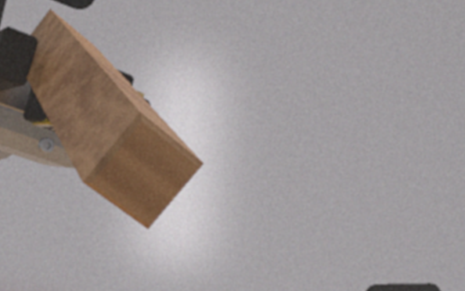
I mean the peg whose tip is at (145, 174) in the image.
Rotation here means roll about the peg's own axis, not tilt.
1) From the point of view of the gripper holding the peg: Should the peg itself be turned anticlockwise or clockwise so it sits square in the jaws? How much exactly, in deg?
17 degrees clockwise

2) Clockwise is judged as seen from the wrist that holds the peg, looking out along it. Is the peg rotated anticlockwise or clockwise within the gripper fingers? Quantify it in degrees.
17 degrees anticlockwise

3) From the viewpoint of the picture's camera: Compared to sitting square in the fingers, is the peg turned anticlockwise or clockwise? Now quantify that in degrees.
17 degrees clockwise
